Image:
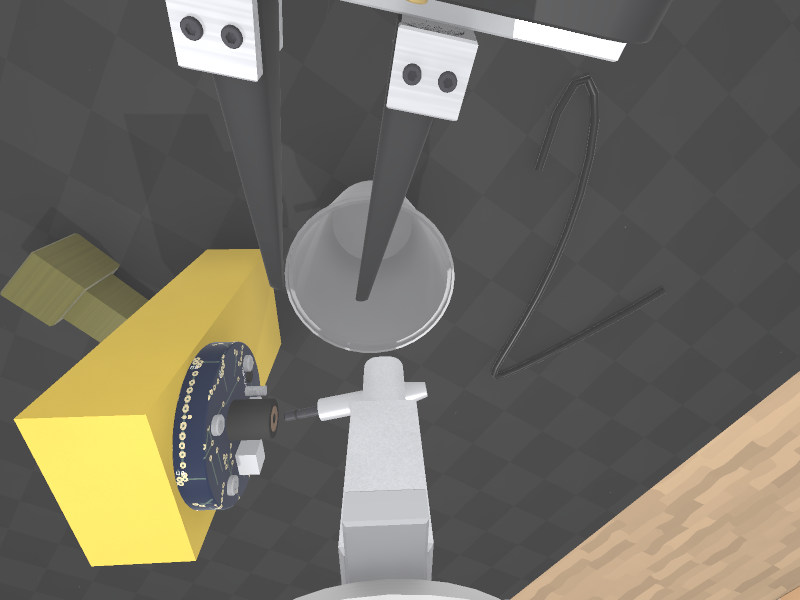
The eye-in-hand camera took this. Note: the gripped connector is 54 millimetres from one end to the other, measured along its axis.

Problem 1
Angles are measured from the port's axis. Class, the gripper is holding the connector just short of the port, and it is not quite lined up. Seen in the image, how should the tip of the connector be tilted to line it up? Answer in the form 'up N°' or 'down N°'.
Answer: up 9°
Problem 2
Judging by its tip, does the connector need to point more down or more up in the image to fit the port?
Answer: up
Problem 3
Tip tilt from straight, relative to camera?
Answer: 9° away from the camera.
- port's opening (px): [274, 418]
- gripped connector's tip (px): [285, 416]
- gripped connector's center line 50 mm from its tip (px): [414, 391]
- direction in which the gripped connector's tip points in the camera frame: [-0.98, 0.20, 0.05]
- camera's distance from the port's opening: 16.8 cm
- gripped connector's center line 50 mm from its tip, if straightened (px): [417, 412]
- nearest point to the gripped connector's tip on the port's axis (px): [285, 418]
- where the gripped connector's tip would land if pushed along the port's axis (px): [273, 417]
